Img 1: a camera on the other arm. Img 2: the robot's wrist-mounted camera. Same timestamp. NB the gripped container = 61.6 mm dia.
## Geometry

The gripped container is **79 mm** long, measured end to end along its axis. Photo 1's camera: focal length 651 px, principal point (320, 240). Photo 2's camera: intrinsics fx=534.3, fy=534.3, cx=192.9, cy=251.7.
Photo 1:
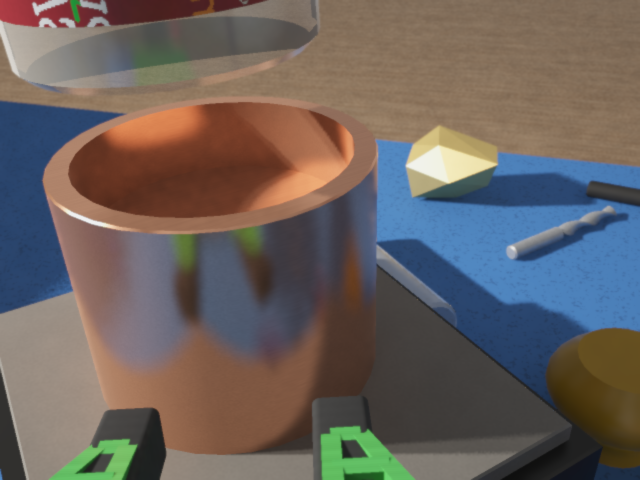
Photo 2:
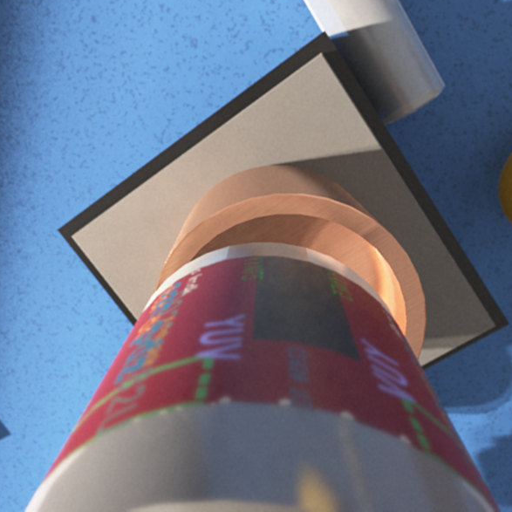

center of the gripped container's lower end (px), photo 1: (172, 49)
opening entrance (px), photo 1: (214, 149)
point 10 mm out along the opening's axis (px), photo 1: (209, 106)
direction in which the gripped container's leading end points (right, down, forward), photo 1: [0.08, 0.85, 0.51]
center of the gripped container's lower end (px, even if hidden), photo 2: (264, 369)
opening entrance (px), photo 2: (284, 328)
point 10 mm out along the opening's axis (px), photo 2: (287, 344)
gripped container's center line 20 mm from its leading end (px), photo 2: (263, 419)
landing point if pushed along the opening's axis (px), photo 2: (261, 328)
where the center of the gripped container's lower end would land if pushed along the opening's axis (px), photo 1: (187, 149)

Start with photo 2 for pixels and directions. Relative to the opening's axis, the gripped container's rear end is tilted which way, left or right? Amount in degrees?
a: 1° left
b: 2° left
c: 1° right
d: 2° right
b

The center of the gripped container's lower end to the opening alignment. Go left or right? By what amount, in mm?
6.1 mm right

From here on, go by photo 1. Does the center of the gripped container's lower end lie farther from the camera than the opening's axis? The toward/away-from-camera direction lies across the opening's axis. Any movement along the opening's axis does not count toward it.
yes

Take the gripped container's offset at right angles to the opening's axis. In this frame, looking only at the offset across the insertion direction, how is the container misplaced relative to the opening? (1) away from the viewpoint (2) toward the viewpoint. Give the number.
1
